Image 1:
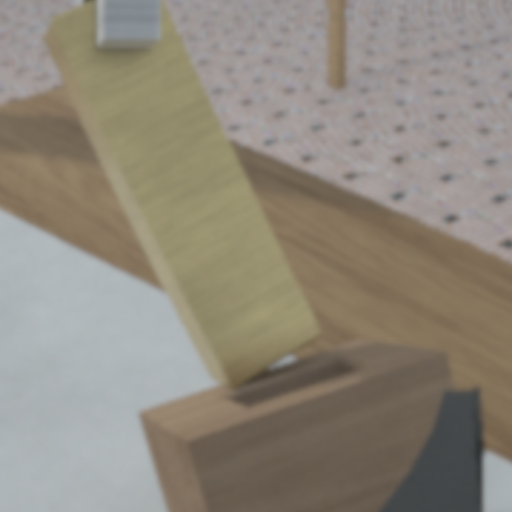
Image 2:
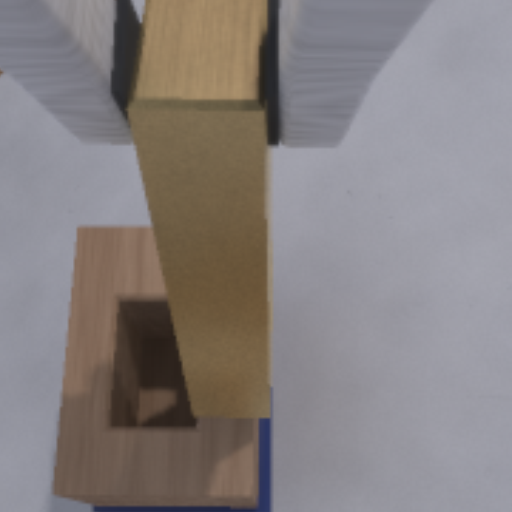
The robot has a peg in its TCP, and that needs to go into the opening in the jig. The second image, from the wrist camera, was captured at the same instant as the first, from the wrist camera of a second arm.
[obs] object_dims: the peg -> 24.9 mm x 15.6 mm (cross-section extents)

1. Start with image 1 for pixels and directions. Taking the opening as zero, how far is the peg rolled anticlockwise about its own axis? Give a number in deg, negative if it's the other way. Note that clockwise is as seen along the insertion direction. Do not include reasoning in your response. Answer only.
-1
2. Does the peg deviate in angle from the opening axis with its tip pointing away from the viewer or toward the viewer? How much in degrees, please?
away, 4°
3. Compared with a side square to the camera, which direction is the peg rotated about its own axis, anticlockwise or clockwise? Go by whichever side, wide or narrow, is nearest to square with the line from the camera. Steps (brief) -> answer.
Across its tip, its midline runs from (226, 385) to (307, 335)
Square to the camera, that would run from (224, 382) to (310, 337)
So it's rolled about 15° anticlockwise
Final answer: anticlockwise
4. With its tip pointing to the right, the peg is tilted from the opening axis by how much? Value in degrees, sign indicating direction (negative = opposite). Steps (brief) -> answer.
Tip at (267, 359)
50 mm back along its center line: (171, 168)
If it were straight, that would be at (218, 151)
The difference has a component of 48.7 px to the left
At about 4.38 px/mm, that's 48.7 / 4.38 = 11.1 mm
Its tail end leans asin(11.1 / 50) = 13° that way, so its tip points to the right
Final answer: 13
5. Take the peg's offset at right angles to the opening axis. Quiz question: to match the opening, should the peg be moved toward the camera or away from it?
Toward it
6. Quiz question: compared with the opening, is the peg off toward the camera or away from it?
Away from it
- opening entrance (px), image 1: (294, 380)
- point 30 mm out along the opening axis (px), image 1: (262, 246)
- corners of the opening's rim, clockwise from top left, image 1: (222, 394), (332, 358), (368, 365), (251, 405)
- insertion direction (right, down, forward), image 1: [0.20, 0.95, 0.23]
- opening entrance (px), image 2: (155, 360)
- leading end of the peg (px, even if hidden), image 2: (234, 363)
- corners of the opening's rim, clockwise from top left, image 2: (117, 298), (200, 298), (196, 427), (107, 426)
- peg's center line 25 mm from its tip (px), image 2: (229, 304)
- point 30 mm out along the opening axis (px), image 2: (132, 325)
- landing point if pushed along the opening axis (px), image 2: (235, 366)
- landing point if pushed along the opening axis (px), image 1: (270, 371)
